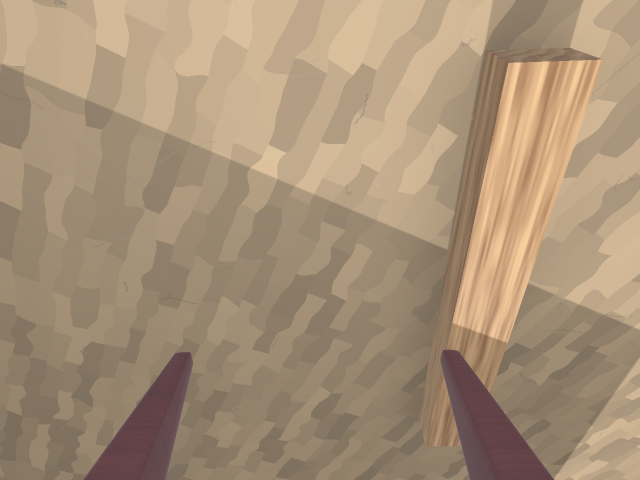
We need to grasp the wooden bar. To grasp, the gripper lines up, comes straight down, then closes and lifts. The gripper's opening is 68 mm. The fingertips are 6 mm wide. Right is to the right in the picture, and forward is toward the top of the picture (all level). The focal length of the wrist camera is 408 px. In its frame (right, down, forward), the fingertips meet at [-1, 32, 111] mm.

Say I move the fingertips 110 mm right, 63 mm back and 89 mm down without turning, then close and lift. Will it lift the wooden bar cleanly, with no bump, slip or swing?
No.

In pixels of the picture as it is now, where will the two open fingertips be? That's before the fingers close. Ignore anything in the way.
[456, 299] and [581, 298]
